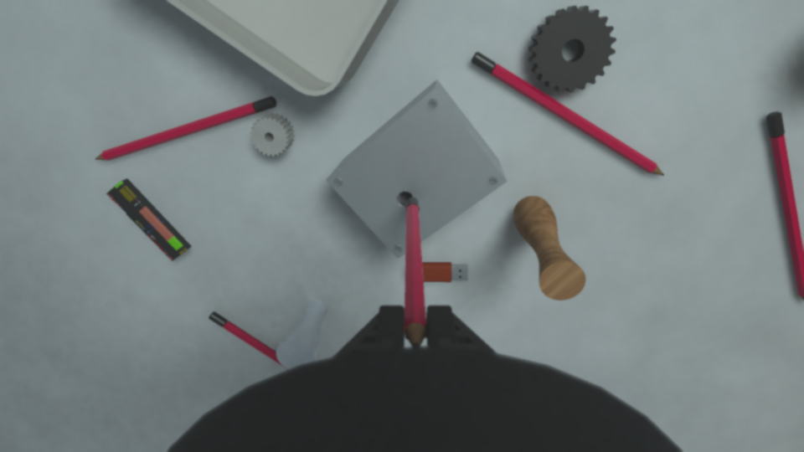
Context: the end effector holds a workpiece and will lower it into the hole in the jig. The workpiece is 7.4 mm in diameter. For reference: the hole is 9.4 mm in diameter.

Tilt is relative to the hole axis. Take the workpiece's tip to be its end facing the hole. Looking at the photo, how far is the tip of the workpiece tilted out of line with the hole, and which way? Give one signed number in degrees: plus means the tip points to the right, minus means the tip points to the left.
-3°
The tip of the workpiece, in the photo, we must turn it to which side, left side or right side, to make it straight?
right
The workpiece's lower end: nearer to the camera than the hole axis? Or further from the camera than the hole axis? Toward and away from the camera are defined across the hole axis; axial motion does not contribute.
Nearer
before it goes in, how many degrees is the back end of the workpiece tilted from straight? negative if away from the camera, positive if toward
+6°
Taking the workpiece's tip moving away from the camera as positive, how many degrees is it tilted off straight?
6°
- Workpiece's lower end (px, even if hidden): (412, 202)
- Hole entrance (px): (405, 199)
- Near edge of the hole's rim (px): (407, 192)
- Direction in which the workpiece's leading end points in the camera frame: [0.02, -0.32, 0.95]
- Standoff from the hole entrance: 6.4 mm
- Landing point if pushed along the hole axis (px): (413, 199)
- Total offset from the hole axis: 4.7 mm
